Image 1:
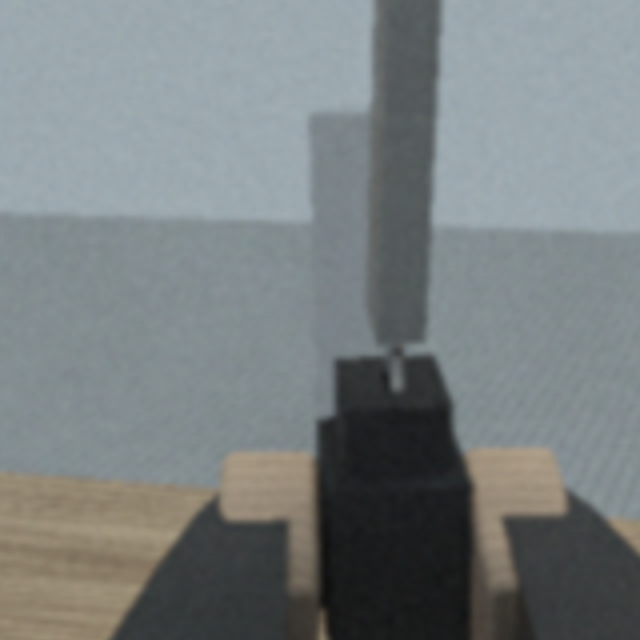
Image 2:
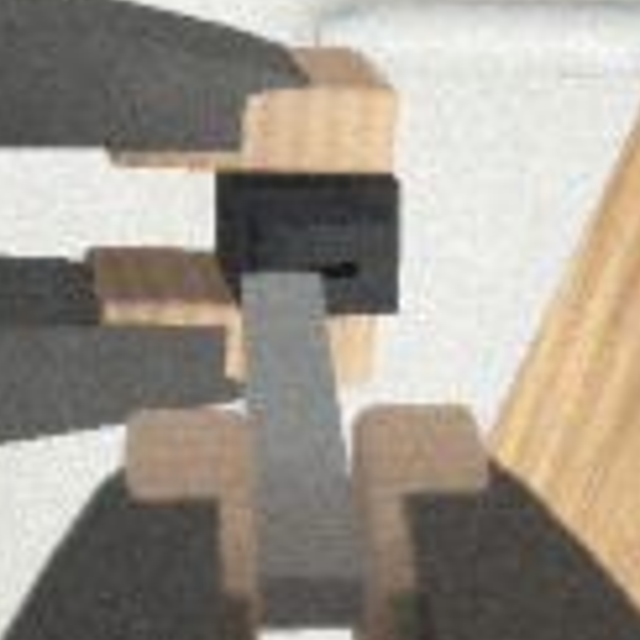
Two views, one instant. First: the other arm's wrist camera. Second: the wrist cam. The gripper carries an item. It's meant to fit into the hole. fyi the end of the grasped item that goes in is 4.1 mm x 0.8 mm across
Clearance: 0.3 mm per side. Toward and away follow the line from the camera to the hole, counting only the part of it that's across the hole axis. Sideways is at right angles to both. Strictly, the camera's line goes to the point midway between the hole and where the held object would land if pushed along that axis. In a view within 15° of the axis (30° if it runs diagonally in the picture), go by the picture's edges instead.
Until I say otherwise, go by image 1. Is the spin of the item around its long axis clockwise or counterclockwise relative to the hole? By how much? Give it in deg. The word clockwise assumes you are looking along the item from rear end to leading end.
Unclear from this view: probably between 22.0° clockwise and 6.0° counterclockwise. A closer look or another angle would help.
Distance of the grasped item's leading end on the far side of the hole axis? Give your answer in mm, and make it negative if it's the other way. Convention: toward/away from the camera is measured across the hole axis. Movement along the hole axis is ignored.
-5.3
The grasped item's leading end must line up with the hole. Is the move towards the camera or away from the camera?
away
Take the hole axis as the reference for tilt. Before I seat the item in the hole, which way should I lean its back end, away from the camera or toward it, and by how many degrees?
Away from the camera, by 7.4 degrees.
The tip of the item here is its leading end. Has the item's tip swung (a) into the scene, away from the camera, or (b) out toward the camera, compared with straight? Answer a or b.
a
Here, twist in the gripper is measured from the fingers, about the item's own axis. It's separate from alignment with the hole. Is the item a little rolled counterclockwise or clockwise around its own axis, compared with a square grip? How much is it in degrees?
Hard to tell from this view: probably between 15.0° clockwise and 12.0° counterclockwise. I'd look again from closer, or from another side.
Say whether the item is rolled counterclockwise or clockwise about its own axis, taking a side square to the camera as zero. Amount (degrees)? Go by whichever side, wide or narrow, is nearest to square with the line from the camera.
Unclear from this view: probably between 2.0° counterclockwise and 38.0° counterclockwise. A closer look or another angle would help.
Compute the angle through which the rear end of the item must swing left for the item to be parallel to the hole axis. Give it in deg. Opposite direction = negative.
+1.8
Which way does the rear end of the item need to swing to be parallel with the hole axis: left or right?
left
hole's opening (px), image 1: (391, 381)
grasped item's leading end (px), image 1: (393, 378)
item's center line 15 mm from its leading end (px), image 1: (400, 196)
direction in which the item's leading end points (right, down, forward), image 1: [-0.02, 0.85, 0.53]
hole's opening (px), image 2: (333, 270)
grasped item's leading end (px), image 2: (278, 276)
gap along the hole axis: 2.3 mm
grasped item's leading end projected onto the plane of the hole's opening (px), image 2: (274, 268)
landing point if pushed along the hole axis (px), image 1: (393, 405)
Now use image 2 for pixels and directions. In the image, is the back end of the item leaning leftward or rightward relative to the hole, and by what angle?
Leftward, 7.1°
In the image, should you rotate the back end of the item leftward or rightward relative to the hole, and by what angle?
Rightward, 7.1°
